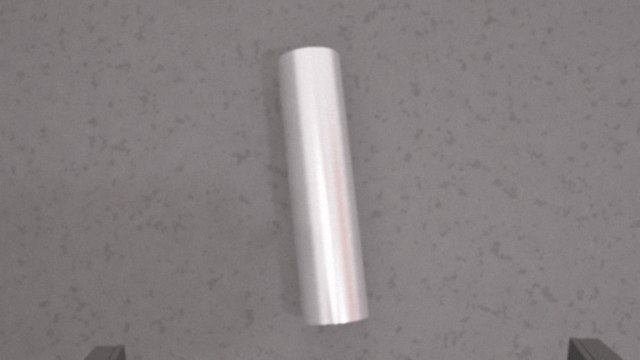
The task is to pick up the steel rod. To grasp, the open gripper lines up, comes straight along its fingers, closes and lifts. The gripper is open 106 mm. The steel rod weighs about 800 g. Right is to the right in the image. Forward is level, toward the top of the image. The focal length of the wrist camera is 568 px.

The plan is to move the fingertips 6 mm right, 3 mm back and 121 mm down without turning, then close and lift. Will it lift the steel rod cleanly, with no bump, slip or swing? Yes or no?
No
